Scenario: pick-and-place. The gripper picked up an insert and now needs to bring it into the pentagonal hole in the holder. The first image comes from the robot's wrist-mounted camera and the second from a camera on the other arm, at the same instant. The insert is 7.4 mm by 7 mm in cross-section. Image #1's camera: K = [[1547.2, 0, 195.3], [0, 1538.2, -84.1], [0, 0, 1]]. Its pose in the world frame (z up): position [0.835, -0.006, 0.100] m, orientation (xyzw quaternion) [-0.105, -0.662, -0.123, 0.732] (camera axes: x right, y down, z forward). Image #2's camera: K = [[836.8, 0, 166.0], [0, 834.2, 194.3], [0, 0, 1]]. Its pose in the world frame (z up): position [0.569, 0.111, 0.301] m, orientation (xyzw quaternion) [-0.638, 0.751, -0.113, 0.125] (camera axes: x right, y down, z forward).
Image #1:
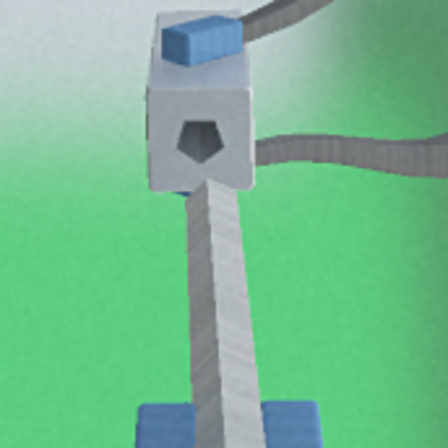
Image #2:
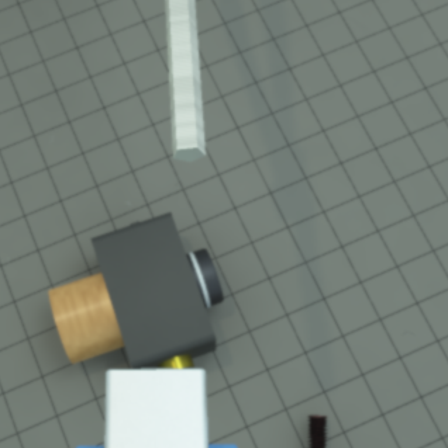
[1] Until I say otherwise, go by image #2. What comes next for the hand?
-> Roll the insert 27 degrees anticlockwise, as seen from its back end. Shift the insert 7.8 mm to the left and 2.0 mm further from the camera. Then slide it straight in.
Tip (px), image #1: [212, 202]
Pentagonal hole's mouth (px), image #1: [200, 140]
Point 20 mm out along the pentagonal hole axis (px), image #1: [199, 180]
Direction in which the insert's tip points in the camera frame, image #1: [-0.02, -0.21, 0.98]
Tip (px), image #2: [188, 154]
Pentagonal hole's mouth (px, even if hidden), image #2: [155, 379]
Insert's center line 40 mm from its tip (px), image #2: [180, 9]
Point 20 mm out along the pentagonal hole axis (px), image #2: [155, 285]
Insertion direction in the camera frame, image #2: [0.01, 0.90, -0.43]
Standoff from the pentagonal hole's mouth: 50.4 mm
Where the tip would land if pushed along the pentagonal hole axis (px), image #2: [194, 376]
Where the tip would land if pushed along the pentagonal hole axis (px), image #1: [211, 97]
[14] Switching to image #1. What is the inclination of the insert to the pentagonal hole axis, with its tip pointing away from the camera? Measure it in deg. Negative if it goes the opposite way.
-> -2
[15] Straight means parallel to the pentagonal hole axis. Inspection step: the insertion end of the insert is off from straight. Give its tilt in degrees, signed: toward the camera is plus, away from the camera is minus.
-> 2°
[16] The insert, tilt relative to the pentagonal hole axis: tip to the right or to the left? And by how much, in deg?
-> Left, 2 degrees
